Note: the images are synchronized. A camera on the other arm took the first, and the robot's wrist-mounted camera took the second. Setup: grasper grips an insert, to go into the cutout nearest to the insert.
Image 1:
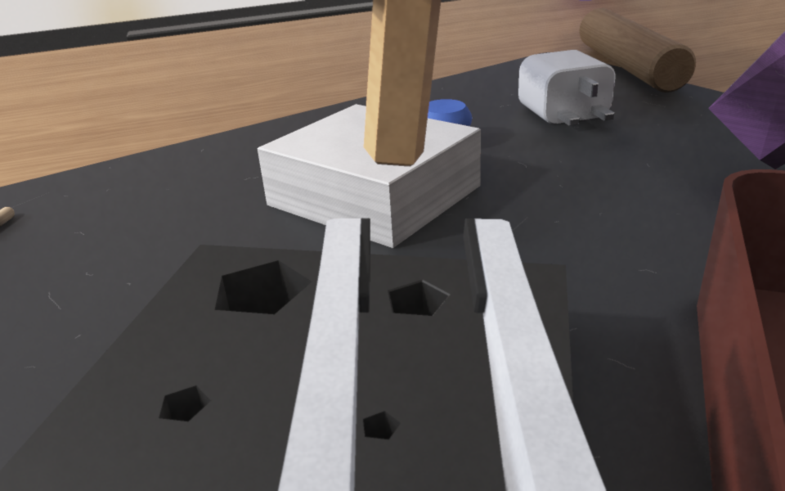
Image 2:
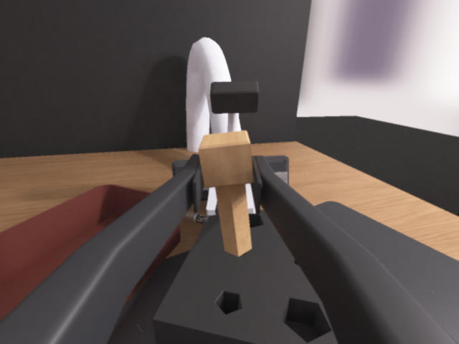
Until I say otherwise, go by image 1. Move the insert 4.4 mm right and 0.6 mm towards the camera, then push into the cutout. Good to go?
No. Tilt the insert's top 8° left, pivoting on its tip. Roll it 12° clockwise, as seen from its top. Then make that move, and push it straight in.
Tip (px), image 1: [393, 157]
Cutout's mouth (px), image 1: [416, 298]
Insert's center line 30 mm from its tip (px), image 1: [403, 41]
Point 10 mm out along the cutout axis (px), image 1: [415, 269]
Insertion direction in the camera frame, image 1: [0.06, 0.86, 0.50]
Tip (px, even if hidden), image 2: [238, 248]
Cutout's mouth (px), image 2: [228, 301]
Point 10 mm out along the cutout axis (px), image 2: [229, 290]
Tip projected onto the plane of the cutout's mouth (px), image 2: [235, 302]
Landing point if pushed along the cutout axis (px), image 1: [402, 297]
